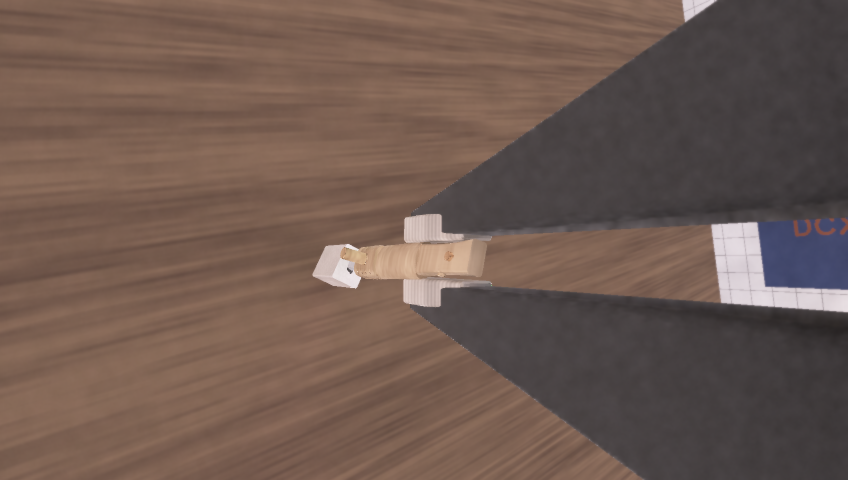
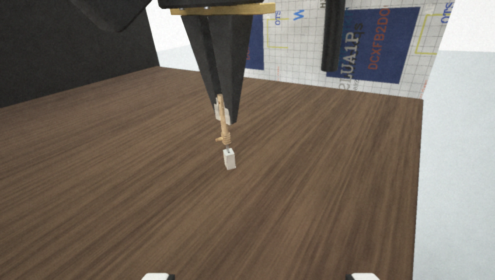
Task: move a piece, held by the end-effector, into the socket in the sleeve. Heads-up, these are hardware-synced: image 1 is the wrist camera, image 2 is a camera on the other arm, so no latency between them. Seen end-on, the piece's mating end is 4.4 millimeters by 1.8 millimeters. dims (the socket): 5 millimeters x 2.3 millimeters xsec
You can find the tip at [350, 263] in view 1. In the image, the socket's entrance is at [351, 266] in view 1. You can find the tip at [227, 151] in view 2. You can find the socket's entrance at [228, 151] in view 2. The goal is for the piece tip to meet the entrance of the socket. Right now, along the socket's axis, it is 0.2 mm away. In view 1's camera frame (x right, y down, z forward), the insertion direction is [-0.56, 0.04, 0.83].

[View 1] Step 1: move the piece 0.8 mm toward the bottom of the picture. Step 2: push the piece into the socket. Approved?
No. Turn the piece 10.7° clockwise, as seen from its back end. Then make that move, and slide it straight in.
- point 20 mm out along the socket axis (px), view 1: [379, 266]
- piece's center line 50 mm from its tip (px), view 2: [222, 108]
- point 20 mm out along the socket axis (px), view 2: [226, 135]
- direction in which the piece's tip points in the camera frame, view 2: [0.07, 0.87, 0.49]
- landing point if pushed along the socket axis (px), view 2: [227, 151]
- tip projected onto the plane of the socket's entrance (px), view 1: [350, 263]
